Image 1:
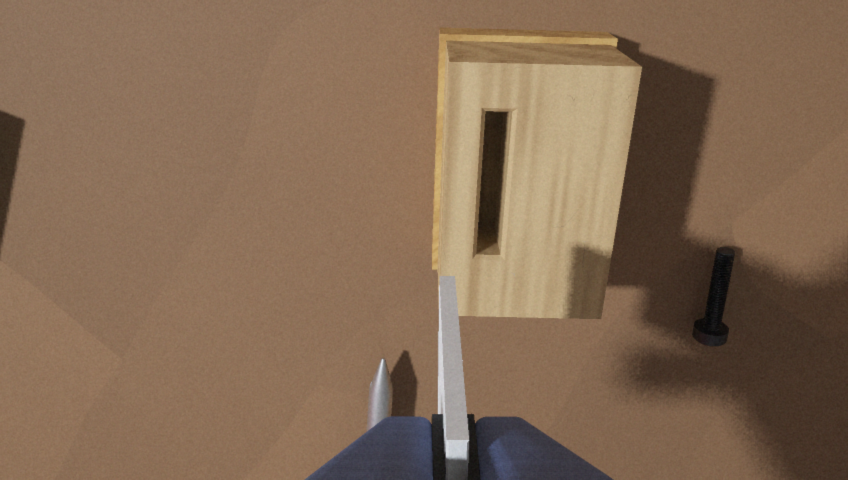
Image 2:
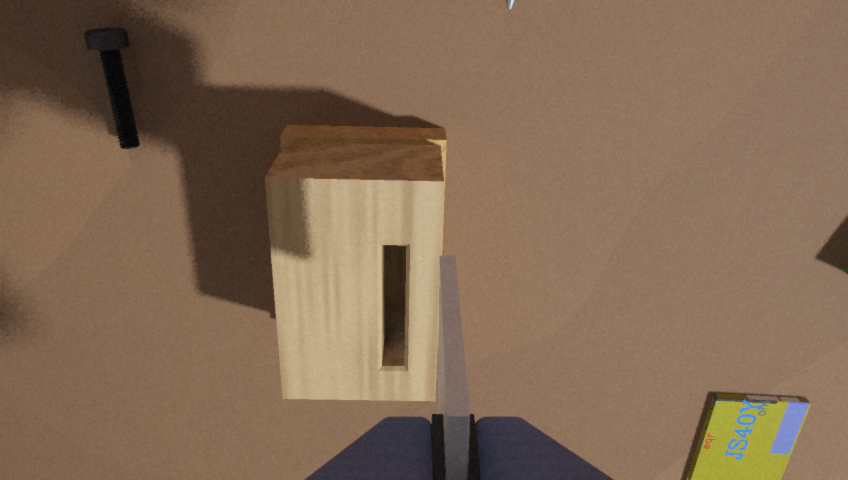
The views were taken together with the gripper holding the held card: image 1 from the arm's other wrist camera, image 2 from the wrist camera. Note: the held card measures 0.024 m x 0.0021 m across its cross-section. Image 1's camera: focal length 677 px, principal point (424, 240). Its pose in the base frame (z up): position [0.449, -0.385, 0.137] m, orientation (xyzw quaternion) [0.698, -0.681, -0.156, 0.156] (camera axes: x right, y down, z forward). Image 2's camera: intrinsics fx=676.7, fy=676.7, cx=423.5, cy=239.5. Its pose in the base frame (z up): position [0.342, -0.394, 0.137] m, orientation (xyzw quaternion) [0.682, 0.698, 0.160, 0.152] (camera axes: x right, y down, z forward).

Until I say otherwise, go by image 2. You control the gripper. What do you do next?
Shift the held card 8.5 mm to the left and 13.8 mm further from the camera. Then push it straight in.
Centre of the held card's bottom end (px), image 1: (445, 349)
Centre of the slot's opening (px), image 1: (493, 188)
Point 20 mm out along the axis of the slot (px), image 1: (505, 238)
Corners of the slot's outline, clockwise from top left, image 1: (485, 112), (512, 112), (500, 256), (476, 256)
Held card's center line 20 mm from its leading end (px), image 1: (450, 449)
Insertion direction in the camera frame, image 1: [0.01, -0.43, 0.90]
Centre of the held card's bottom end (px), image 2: (446, 331)
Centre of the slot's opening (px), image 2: (393, 310)
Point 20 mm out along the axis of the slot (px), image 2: (389, 375)
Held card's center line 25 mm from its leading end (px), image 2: (453, 460)
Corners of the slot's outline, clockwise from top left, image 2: (381, 246), (406, 247), (404, 368), (381, 367)
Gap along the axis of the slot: 28.1 mm
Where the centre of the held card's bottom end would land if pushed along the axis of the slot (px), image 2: (440, 244)
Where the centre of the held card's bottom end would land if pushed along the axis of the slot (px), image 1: (442, 259)
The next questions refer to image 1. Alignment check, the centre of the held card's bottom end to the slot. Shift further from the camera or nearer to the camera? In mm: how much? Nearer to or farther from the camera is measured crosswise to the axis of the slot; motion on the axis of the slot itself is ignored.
Nearer, 12.3 mm
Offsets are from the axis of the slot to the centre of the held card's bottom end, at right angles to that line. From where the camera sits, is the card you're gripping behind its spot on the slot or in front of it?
Behind
